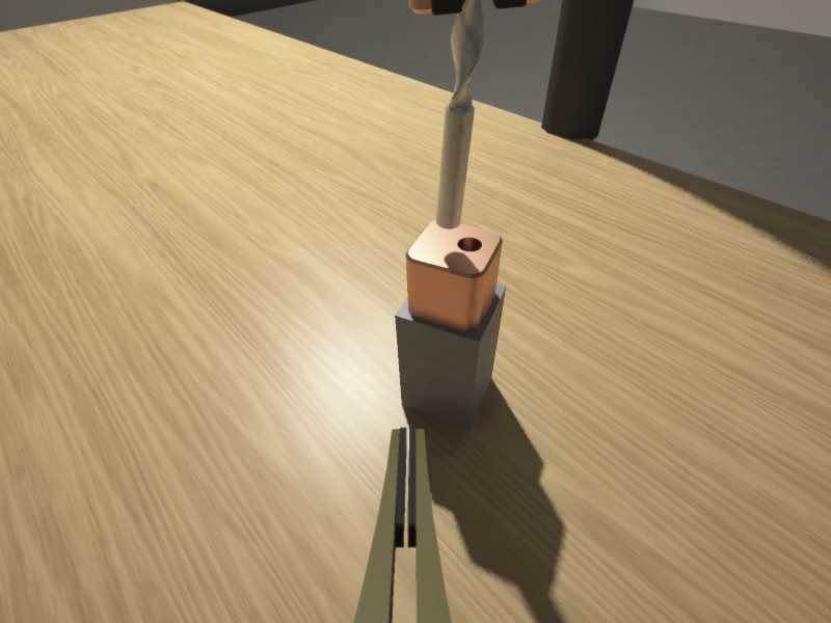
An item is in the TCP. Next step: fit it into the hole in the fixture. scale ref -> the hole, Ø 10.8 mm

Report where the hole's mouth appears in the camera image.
(469, 244)
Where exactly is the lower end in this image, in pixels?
(447, 224)
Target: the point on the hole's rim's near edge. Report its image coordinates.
(469, 251)
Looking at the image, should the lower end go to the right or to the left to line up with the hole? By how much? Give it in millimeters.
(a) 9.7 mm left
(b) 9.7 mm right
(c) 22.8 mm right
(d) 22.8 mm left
b
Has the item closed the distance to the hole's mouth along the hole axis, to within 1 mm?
no
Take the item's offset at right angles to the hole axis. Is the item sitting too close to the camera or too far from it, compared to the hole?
Too close
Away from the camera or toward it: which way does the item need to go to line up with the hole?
away
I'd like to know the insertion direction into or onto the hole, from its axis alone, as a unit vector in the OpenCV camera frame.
[0.02, 0.71, 0.70]
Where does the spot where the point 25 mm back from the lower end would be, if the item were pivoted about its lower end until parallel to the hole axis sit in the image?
(449, 168)
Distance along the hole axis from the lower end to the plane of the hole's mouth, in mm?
11.1 mm
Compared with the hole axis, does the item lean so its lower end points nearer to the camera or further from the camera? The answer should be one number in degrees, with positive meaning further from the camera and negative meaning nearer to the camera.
-3
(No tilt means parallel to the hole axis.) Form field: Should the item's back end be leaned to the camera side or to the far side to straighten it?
The back end should be leaned 3° to the camera side.
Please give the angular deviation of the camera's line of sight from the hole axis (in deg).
54
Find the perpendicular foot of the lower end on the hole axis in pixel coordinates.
(471, 222)
